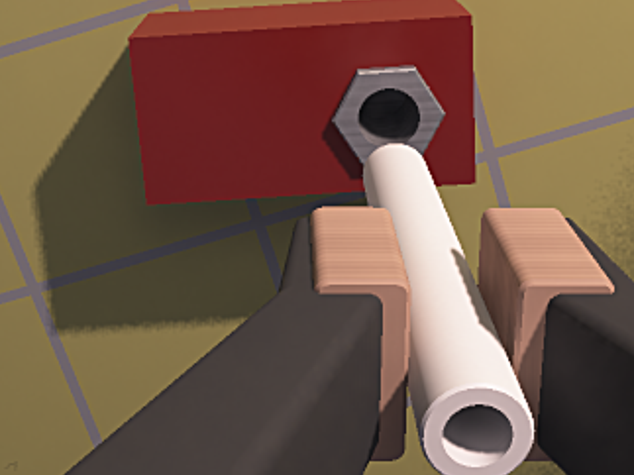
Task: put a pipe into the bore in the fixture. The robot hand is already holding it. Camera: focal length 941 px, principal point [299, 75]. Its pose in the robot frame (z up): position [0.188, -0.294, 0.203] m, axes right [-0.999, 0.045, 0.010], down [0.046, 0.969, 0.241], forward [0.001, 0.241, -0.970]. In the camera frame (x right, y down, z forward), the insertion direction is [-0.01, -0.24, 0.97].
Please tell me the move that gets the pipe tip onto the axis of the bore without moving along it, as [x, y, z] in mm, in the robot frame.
[-0.9, -4.8, 0.0]
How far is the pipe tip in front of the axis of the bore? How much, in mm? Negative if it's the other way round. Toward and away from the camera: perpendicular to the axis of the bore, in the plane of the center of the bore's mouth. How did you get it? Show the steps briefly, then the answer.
Tip at [394, 174], bore at [388, 118]
Gap along the axis ≈ 18.2 mm
Pushed straight in, it lands at [384, 142]
Its miss has a component of 21.3 px away from the viewer
Scale that way ≈ 4.94 px/mm
Offset = 21.3 / 4.94 = 4.3 mm
=> -4.3
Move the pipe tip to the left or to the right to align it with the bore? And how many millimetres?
Right, 2.2 mm
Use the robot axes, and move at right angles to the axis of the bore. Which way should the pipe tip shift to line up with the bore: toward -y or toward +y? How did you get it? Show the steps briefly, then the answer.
Move to the right ≈ 2.2 mm, along [-0.96, -0.28, 0.00]
Move away from the viewer ≈ -4.3 mm, along [-0.28, 0.96, 0.00]
y: 2.2 × -0.28 + -4.3 × 0.96 = -4.7 mm
=> -y
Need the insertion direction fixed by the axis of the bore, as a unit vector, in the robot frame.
[0.00, 0.00, -1.00]
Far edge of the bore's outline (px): [398, 146]
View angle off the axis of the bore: 18 degrees
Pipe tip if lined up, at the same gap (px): [399, 148]
